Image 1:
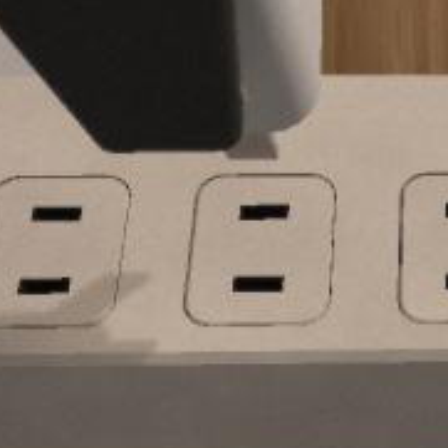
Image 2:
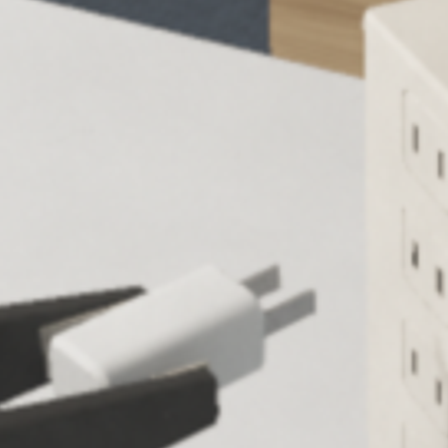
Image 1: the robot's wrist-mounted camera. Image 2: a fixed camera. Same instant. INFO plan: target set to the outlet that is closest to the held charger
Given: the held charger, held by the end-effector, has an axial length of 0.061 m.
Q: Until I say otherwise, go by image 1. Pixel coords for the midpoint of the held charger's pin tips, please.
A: (255, 108)
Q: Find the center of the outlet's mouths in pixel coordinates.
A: (261, 247)
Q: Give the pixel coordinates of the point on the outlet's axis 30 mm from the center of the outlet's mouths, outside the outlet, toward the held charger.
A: (224, 126)
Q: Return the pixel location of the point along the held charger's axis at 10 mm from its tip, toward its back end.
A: (240, 74)
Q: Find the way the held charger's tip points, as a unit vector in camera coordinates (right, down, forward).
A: [-0.02, 0.24, 0.97]
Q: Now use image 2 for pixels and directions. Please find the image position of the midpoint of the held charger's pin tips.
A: (297, 287)
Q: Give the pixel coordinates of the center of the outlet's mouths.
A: (427, 267)
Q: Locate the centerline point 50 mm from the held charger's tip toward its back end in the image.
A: (118, 373)
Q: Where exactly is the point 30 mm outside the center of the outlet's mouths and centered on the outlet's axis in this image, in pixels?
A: (310, 301)
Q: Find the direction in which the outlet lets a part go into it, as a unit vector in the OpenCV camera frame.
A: [0.89, -0.25, 0.39]
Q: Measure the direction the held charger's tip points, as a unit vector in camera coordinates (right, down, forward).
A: [0.75, -0.37, 0.55]
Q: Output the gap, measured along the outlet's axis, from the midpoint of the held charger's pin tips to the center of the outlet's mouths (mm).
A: 33 mm
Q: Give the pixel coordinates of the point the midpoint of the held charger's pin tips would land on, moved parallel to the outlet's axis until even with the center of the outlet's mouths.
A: (426, 251)
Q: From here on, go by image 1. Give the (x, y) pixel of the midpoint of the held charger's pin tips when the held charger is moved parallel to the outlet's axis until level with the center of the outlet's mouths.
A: (291, 244)
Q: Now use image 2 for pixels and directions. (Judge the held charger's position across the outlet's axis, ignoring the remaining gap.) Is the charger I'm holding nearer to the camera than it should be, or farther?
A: It's nearer than it should be.
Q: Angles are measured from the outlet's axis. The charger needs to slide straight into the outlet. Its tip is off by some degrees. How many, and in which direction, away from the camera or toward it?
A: 11 degrees, away from the camera.
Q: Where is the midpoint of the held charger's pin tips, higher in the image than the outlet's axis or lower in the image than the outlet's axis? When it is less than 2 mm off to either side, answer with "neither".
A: Higher
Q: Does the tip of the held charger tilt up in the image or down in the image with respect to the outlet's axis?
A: Up
